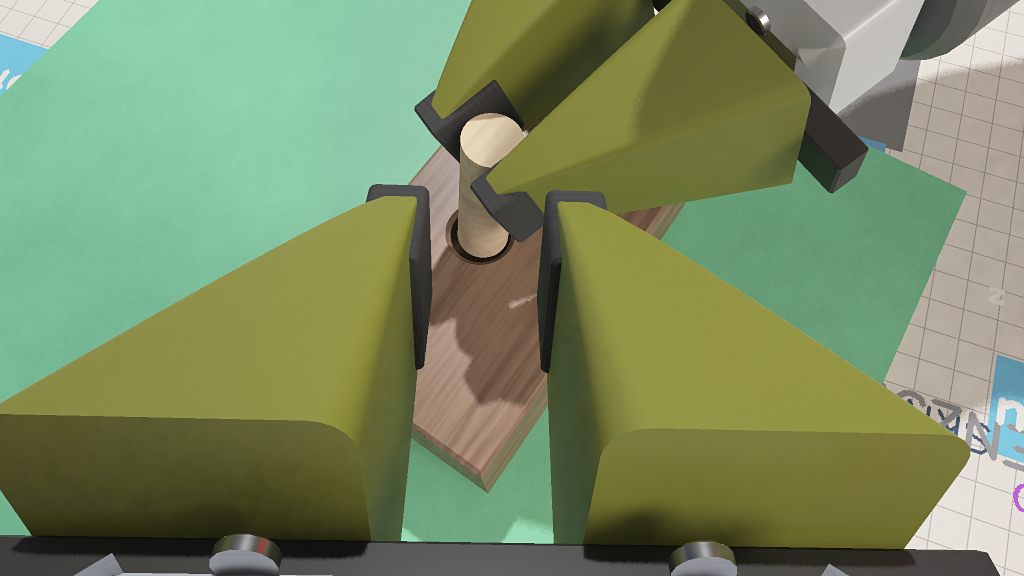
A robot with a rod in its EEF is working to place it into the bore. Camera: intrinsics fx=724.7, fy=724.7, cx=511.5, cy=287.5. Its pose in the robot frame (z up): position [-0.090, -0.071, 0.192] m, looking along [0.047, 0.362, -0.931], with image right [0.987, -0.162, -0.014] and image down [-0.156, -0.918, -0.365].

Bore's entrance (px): (480, 232)
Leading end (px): (482, 234)
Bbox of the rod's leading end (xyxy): [457, 212, 507, 257]
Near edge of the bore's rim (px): (483, 260)
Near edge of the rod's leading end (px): (485, 257)
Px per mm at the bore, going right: 4.2
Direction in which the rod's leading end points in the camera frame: [-0.08, 0.37, 0.92]
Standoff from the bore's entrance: 1 mm
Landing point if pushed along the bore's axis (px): (483, 235)
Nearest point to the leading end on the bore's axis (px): (480, 231)
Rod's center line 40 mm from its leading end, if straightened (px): (472, 142)

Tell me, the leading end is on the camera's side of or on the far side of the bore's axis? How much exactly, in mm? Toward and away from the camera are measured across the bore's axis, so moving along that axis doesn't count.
Camera's side, 1 mm

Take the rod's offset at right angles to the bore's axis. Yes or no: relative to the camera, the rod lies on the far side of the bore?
No

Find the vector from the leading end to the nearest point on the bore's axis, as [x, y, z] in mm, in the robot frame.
[-0.5, 1.0, 0.0]

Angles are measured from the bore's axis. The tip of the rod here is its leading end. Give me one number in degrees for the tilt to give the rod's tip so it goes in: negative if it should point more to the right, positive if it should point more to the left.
-6°

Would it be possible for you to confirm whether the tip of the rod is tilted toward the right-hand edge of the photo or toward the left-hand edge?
It is tilted toward the left-hand edge.

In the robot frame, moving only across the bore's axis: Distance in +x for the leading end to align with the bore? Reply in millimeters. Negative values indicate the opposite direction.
0

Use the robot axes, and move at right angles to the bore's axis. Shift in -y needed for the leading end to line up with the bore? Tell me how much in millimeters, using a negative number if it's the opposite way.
-1
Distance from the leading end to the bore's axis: 1 mm
